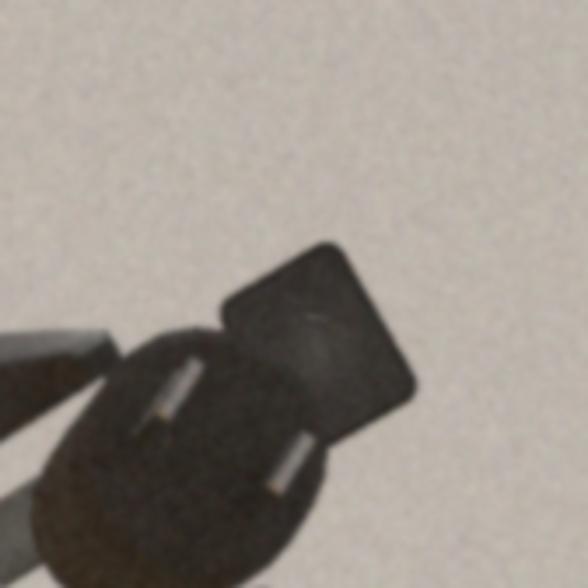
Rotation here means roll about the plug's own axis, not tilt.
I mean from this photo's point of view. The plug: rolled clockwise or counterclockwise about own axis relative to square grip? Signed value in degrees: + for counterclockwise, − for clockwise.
24
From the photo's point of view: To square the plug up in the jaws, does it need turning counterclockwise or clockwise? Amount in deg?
24 degrees clockwise
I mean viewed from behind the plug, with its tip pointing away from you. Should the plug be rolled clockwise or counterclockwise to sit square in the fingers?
counterclockwise
